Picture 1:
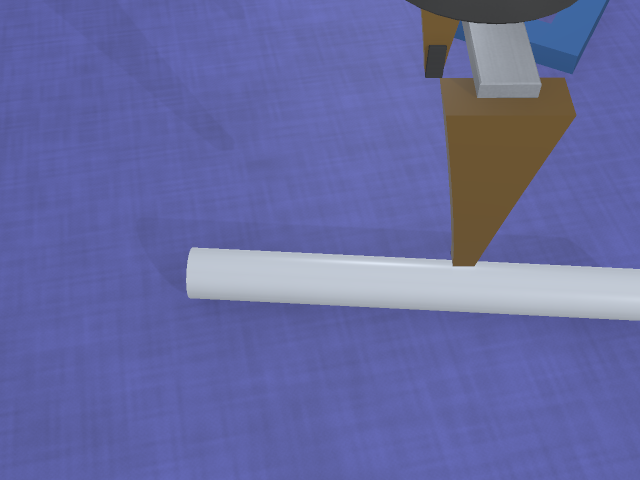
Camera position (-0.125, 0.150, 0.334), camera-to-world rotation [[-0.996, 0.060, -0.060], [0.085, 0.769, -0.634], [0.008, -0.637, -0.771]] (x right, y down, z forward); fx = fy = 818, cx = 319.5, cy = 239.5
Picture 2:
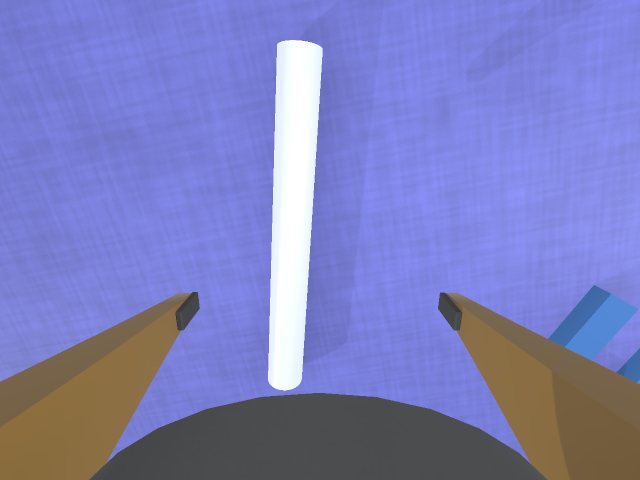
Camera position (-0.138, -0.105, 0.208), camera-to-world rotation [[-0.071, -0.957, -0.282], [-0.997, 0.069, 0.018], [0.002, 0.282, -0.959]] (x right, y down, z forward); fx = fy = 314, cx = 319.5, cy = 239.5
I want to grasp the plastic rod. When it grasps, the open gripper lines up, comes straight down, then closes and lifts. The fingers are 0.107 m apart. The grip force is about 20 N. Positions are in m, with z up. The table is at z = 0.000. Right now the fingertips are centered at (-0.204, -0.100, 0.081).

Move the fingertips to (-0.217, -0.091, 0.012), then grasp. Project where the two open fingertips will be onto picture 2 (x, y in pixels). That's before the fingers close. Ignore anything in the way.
(227, 270) and (387, 271)

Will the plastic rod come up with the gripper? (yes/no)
yes

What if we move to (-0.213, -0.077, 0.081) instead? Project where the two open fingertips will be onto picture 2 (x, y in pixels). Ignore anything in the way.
(151, 322) and (385, 323)

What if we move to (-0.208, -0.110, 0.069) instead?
(229, 295) and (449, 295)

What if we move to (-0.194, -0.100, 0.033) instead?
(226, 246) and (409, 247)

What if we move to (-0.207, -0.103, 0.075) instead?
(211, 299) and (440, 299)

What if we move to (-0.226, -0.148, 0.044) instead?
(310, 299) and (495, 300)

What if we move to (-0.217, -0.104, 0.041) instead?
(235, 288) and (419, 289)

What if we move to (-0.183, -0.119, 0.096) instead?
(223, 264) and (503, 265)

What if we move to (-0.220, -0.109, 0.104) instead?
(207, 363) and (480, 364)
